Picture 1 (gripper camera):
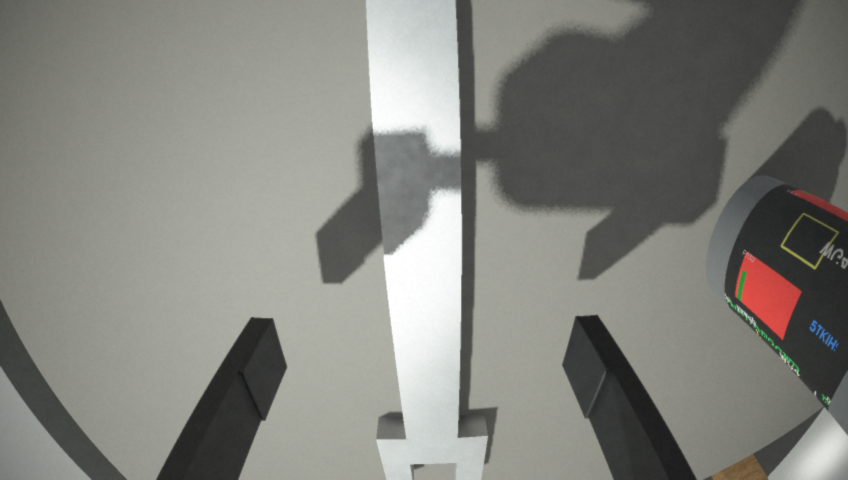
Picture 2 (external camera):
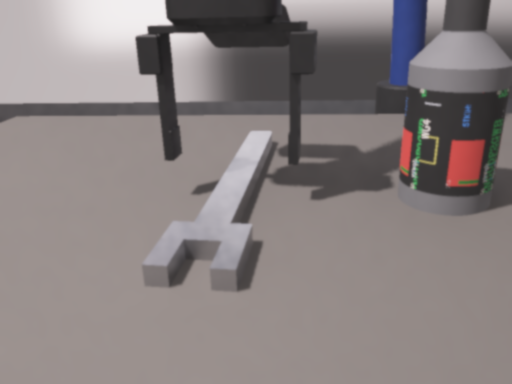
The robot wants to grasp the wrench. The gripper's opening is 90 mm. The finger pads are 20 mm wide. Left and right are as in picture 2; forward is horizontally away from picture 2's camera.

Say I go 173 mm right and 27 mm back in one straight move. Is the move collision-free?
No
